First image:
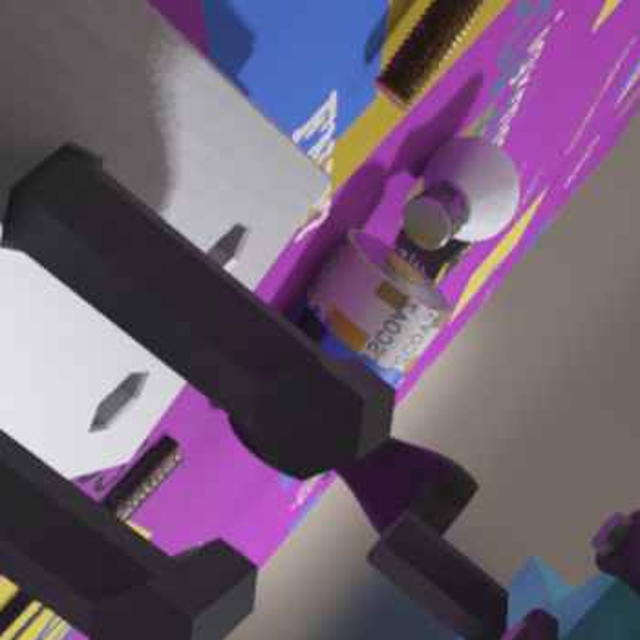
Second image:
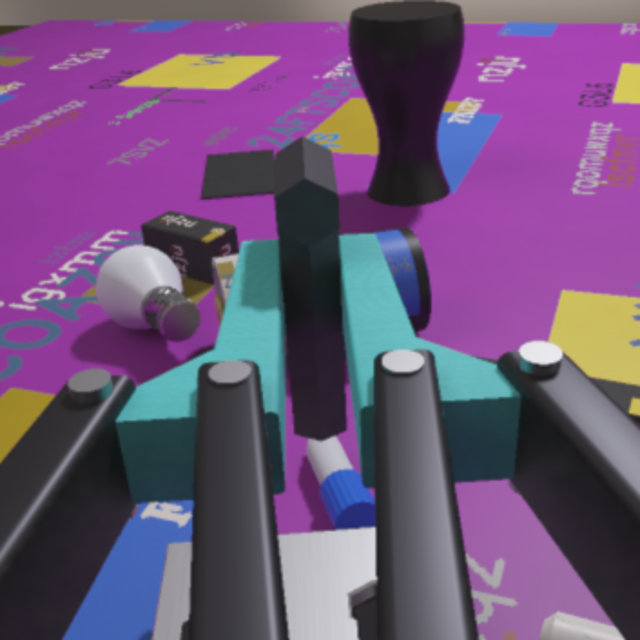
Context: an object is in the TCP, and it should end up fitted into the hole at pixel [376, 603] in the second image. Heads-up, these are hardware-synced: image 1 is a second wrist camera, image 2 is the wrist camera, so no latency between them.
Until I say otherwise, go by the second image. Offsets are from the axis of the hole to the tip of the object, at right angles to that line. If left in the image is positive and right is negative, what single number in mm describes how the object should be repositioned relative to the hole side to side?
-7.7 mm
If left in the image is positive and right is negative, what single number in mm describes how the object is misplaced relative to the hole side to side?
+7.7 mm
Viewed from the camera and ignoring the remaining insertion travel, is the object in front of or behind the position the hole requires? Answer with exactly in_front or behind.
behind
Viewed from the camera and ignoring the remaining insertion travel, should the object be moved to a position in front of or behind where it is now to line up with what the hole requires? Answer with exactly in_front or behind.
in_front
